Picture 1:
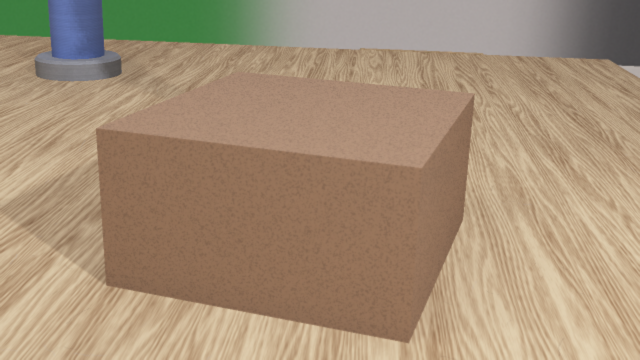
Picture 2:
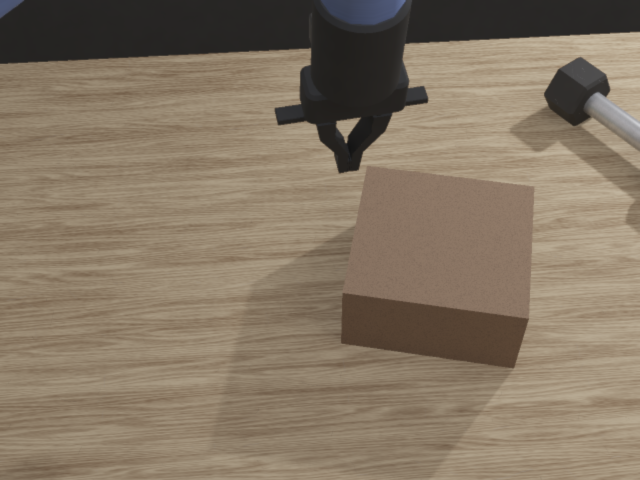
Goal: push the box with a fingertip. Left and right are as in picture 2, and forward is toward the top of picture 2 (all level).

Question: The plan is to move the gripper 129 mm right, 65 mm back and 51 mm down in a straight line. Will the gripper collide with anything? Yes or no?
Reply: No
